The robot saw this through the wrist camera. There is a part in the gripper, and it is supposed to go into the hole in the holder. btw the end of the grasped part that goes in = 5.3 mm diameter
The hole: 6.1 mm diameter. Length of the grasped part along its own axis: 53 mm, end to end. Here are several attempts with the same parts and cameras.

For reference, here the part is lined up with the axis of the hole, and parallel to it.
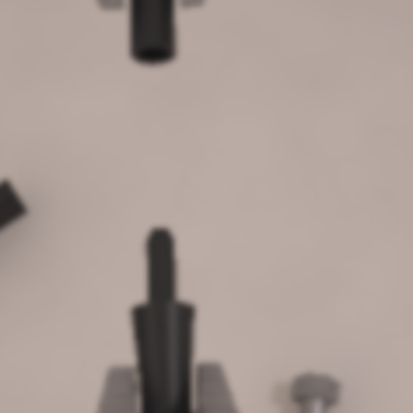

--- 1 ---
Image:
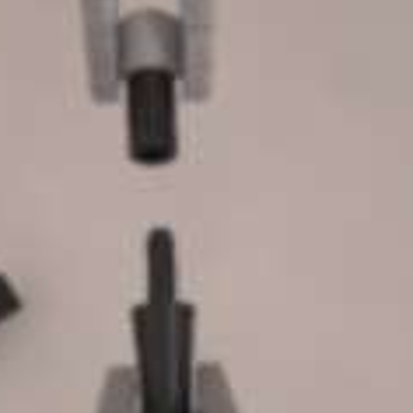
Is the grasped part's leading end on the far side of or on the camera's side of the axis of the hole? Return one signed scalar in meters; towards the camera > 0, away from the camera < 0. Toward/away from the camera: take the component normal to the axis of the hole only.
-0.0073
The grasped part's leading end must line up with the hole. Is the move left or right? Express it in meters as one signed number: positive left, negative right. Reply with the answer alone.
0.0009
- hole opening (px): [152, 154]
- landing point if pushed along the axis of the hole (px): [158, 172]
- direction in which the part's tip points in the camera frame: [-0.04, -0.97, 0.24]

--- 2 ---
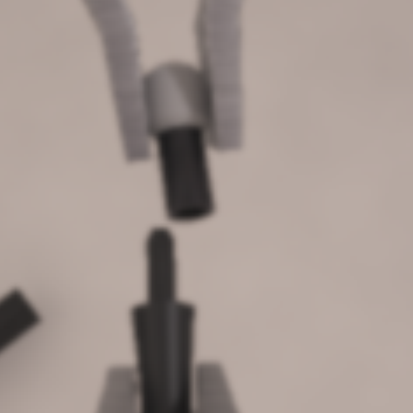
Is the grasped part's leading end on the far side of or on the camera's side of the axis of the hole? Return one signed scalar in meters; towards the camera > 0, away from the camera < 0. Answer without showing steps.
0.0017
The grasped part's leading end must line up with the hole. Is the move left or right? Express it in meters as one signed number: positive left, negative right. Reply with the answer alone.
-0.0060
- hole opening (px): [190, 213]
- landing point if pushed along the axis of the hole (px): [157, 214]
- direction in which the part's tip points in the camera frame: [-0.04, -0.97, 0.24]

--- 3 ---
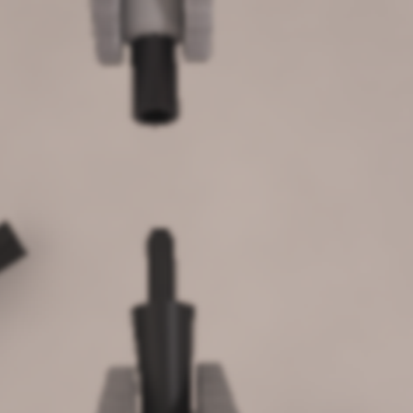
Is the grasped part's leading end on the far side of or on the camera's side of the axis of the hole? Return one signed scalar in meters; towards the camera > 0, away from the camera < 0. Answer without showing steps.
-0.0004
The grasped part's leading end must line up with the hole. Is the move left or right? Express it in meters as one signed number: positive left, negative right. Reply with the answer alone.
0.0000
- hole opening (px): [155, 116]
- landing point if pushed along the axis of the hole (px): [155, 117]
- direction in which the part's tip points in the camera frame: [-0.04, -0.97, 0.24]

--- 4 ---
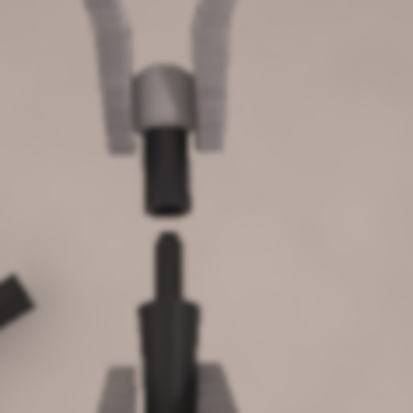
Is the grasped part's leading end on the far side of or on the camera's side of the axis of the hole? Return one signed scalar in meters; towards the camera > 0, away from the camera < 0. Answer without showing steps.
0.0027
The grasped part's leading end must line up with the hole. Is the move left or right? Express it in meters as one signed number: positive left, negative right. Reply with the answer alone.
0.0000
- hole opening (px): [168, 210]
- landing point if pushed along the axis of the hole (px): [167, 205]
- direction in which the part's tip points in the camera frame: [0.00, -0.94, 0.33]

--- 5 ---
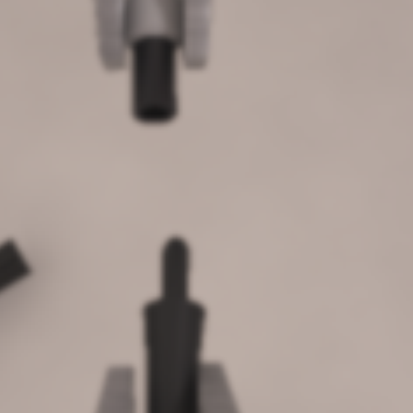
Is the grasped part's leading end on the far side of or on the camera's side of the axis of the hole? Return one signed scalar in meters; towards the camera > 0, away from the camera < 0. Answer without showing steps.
-0.0014
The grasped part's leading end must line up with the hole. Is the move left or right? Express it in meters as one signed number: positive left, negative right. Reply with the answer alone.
0.0038
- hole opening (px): [154, 113]
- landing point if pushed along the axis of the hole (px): [173, 116]
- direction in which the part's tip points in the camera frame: [0.02, -0.90, 0.44]

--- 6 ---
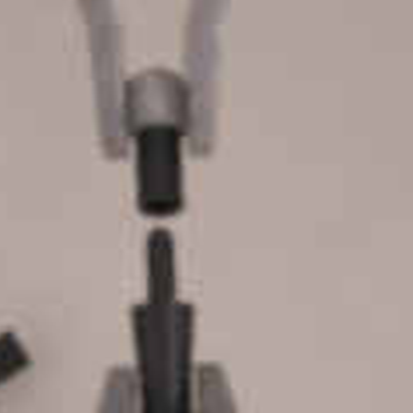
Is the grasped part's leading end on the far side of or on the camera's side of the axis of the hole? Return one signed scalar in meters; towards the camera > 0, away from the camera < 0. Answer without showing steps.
0.0035
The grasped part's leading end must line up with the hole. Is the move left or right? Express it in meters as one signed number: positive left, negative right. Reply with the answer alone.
-0.0004
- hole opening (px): [160, 206]
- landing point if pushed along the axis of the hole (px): [158, 197]
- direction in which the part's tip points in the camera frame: [-0.04, -0.96, 0.26]
